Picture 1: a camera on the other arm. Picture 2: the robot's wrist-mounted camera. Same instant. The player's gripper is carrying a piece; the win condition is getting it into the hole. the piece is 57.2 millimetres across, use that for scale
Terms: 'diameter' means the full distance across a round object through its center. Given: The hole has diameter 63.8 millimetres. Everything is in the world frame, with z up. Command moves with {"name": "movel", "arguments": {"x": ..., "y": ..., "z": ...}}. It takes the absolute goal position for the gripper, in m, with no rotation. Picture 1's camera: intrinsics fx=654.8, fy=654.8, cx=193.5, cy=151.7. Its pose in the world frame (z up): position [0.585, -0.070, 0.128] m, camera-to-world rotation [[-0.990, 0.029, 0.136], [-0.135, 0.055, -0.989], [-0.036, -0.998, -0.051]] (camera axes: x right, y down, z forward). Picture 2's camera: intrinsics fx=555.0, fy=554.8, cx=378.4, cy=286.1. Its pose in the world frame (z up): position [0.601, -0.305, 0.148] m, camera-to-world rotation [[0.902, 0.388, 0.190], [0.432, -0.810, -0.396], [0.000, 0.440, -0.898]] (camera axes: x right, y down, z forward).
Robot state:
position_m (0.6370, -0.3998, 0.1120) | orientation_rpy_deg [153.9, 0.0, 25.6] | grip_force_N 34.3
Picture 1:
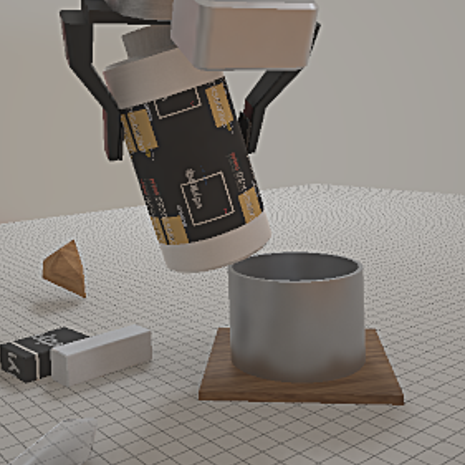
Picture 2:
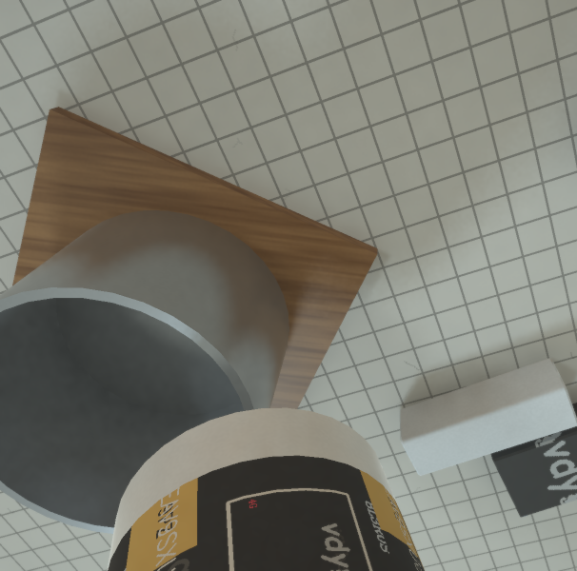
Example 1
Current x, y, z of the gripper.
(0.6370, -0.3998, 0.1120)
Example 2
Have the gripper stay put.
{"name": "movel", "arguments": {"x": 0.6370, "y": -0.3998, "z": 0.1120}}
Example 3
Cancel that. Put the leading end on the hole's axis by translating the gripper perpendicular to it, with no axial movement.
{"name": "movel", "arguments": {"x": 0.5989, "y": -0.3993, "z": 0.1120}}
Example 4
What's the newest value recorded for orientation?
[153.9, 0.0, 25.6]
